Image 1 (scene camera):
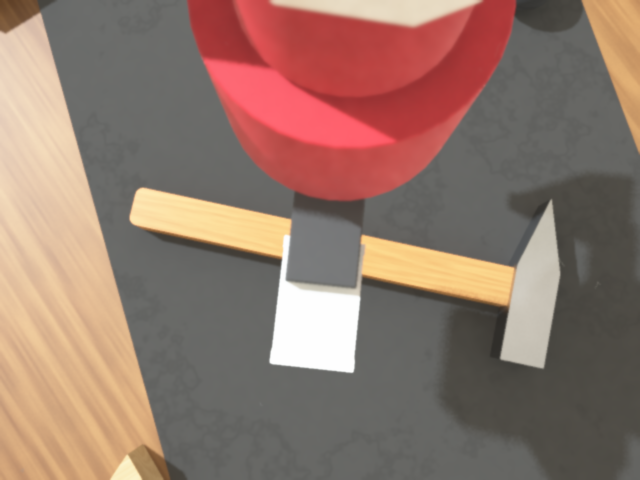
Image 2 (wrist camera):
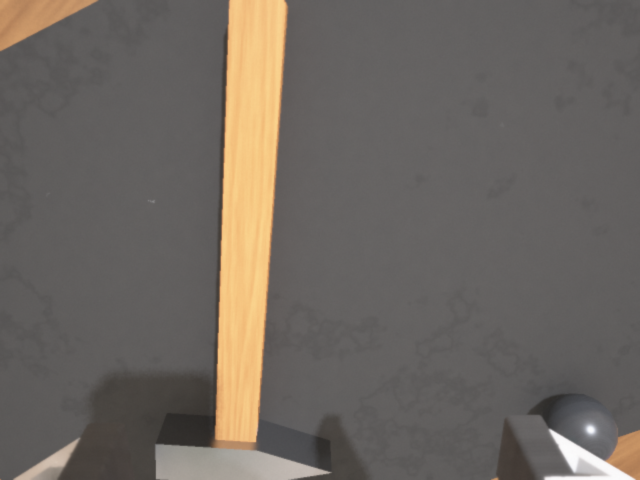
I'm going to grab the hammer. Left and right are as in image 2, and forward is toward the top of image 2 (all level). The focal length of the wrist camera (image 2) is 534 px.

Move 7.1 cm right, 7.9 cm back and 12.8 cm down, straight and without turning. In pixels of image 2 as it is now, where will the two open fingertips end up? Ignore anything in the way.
(368, 384) and (536, 381)

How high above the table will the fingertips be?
-0.2 cm

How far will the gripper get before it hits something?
About 15.0 cm
